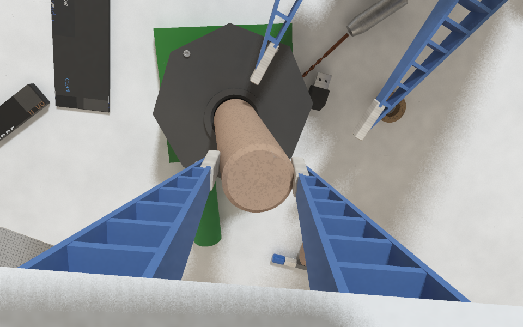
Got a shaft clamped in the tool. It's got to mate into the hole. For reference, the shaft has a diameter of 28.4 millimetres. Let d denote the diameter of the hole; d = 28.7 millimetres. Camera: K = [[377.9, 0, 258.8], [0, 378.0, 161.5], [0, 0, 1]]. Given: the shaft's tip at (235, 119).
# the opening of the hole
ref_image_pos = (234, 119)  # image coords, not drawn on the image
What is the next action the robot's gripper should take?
It's lined up and straight, so push it straight in.
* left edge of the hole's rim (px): (213, 119)
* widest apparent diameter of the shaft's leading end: 37 px
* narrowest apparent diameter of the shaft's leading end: 36 px
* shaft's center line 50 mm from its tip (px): (242, 138)
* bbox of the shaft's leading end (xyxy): [216, 101, 253, 137]
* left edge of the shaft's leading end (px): (216, 120)
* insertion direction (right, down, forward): [-0.14, -0.31, 0.94]

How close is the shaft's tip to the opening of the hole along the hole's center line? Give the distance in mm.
Can't tell exactly from nearly end-on: probably 0 to 17 mm. A side view would help.
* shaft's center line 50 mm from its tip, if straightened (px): (243, 138)
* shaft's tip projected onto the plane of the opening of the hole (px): (234, 119)
